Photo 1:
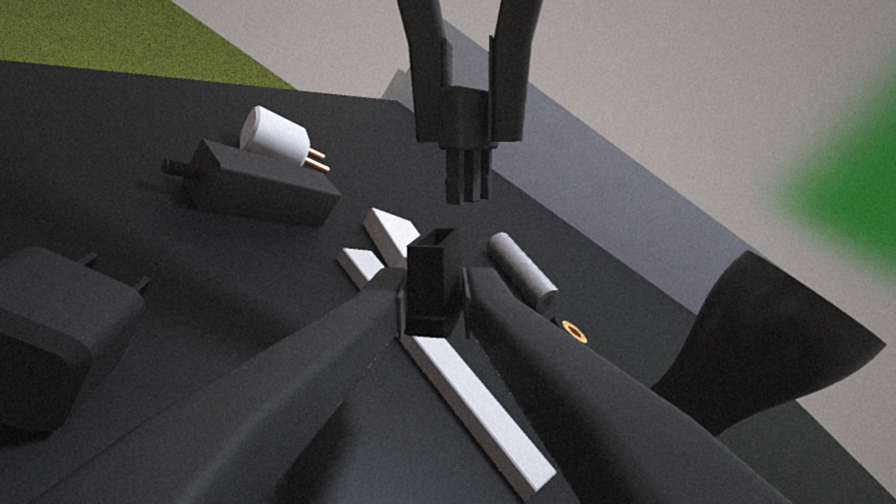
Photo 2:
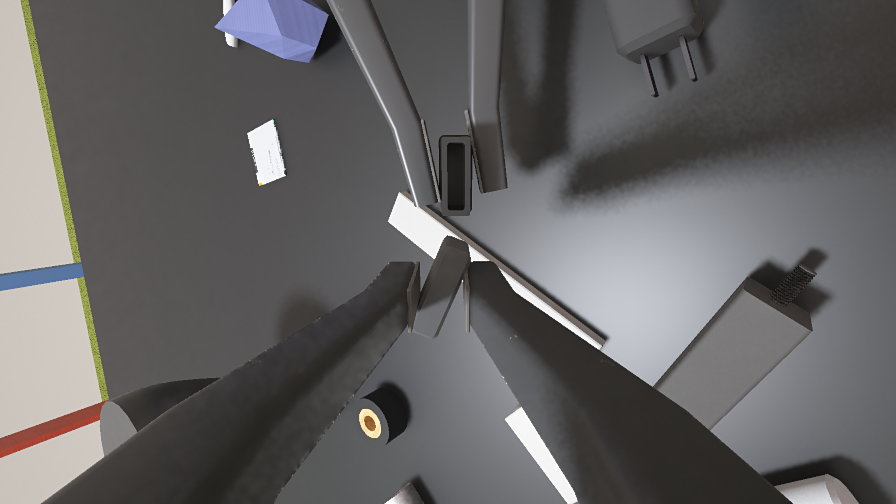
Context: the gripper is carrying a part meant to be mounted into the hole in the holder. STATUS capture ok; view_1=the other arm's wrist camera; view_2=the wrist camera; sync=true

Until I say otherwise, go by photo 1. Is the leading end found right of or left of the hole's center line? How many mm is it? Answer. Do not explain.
10.2 mm right

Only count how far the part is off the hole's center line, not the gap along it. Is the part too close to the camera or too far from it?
Too far

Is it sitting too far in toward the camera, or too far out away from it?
Too far out away from it

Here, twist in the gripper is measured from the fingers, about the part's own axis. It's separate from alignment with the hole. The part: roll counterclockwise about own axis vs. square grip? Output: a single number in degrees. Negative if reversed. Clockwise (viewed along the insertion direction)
-23

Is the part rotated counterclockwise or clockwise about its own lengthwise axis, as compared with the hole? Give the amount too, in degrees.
23 degrees clockwise

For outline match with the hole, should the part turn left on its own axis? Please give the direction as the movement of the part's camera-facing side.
no

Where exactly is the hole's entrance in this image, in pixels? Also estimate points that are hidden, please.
[436, 236]

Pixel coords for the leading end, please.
[469, 201]

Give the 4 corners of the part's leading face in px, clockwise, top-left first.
[445, 204], [478, 197], [491, 198], [459, 205]

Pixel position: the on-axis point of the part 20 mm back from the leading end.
[470, 140]

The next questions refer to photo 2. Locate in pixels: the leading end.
[442, 264]

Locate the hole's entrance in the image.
[456, 177]

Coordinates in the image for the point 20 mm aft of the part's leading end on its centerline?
[441, 279]

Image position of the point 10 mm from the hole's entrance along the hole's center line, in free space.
[456, 178]

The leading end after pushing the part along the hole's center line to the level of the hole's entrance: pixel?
[442, 260]

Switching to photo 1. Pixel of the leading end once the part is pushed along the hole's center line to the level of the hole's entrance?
[469, 219]
